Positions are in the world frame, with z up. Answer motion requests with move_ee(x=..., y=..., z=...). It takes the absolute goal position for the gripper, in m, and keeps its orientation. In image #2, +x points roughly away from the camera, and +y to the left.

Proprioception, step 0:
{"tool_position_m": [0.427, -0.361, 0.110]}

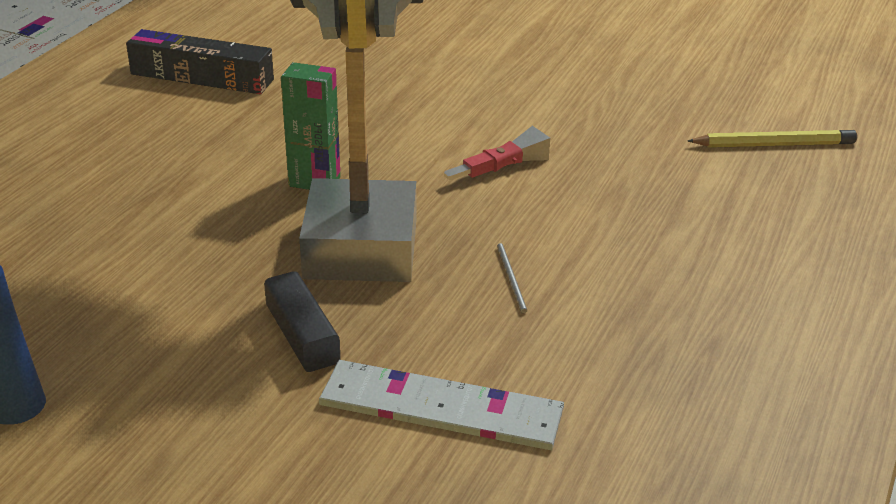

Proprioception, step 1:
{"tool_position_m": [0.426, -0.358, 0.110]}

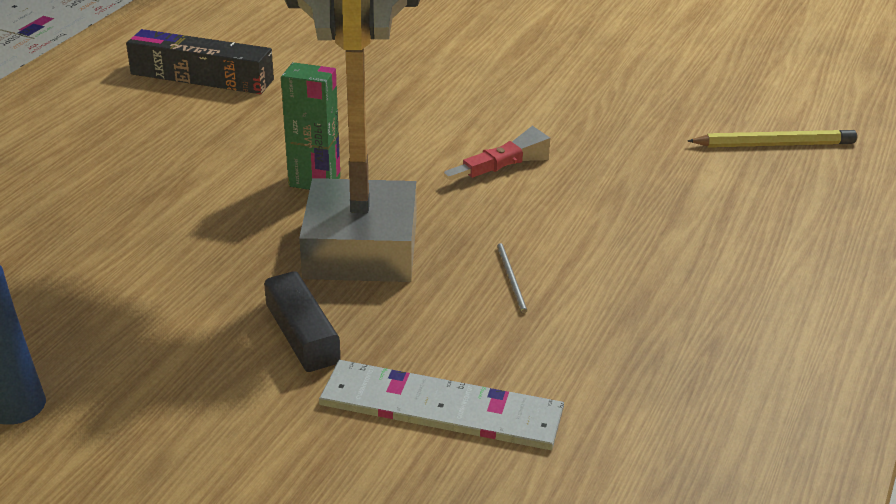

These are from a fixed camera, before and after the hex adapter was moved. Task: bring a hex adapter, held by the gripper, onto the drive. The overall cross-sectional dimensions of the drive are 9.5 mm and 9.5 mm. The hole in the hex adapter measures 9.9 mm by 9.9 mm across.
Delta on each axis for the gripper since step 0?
[-0.001, 0.003, 0.000]
